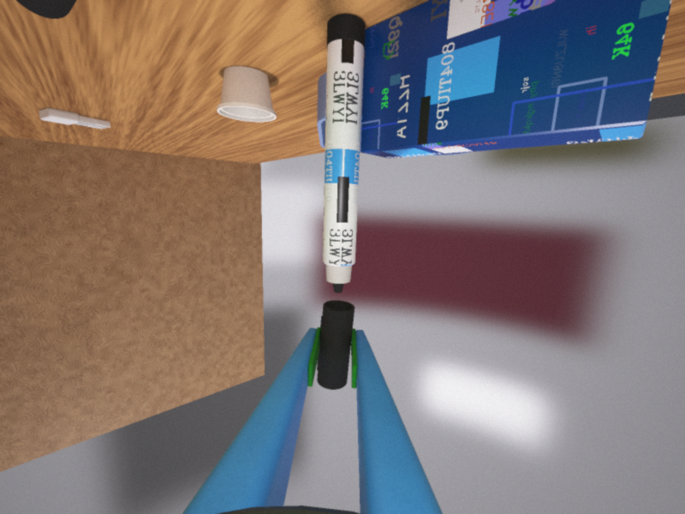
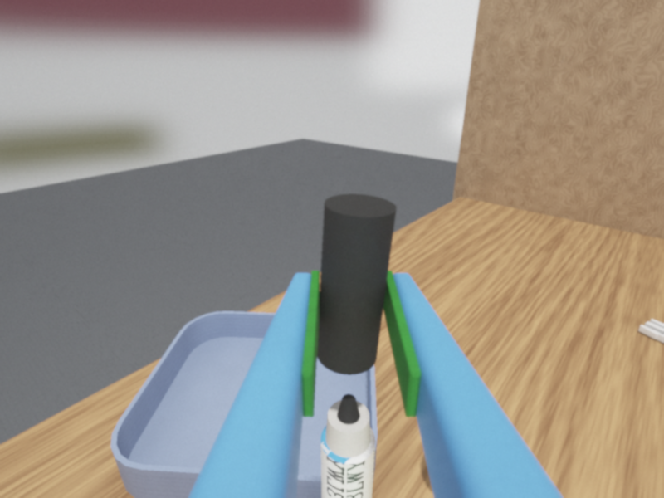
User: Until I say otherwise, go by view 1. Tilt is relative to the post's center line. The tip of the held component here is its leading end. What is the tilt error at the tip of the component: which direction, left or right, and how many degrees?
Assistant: Right, 3°

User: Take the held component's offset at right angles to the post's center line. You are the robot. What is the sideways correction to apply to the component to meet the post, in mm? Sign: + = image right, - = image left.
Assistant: -0.7 mm

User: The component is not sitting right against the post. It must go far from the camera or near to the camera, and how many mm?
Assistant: Near to the camera, by 6.6 mm.

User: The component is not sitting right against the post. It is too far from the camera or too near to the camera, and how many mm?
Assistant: Too far from the camera, by 6.6 mm.
